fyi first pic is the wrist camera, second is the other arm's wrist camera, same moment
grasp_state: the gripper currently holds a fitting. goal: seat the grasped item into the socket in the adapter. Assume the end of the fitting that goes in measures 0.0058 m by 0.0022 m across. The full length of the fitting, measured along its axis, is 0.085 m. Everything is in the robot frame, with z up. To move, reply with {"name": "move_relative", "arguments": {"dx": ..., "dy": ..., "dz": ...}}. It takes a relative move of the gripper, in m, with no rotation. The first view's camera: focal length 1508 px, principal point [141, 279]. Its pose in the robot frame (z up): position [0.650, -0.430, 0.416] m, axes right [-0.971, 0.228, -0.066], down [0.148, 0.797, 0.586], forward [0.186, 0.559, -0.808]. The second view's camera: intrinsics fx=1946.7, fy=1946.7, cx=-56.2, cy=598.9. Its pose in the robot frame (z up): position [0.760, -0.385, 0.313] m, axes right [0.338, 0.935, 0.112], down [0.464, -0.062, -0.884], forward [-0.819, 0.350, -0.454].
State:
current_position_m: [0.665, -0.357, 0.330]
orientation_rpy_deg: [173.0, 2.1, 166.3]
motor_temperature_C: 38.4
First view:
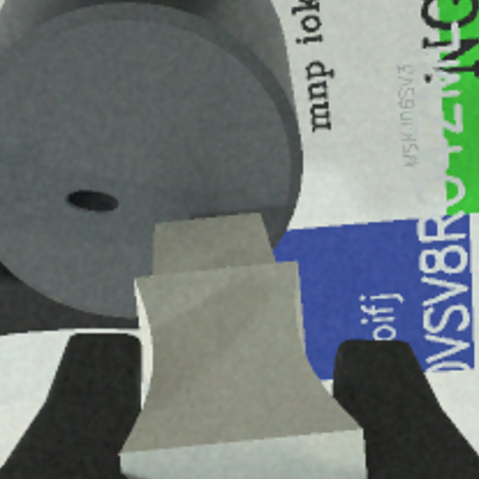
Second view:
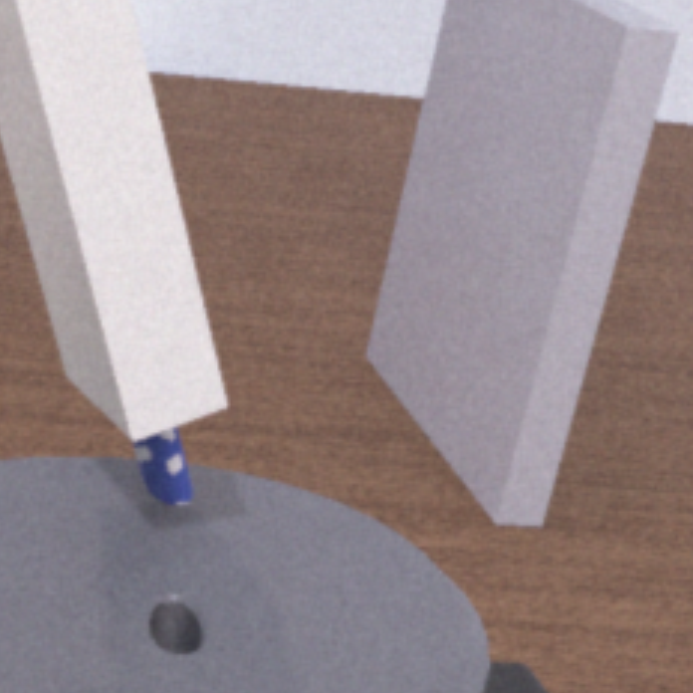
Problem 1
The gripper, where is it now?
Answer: [0.665, -0.357, 0.330]
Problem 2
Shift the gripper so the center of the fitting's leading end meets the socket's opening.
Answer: {"name": "move_relative", "arguments": {"dx": 0.012, "dy": -0.005, "dz": -0.001}}
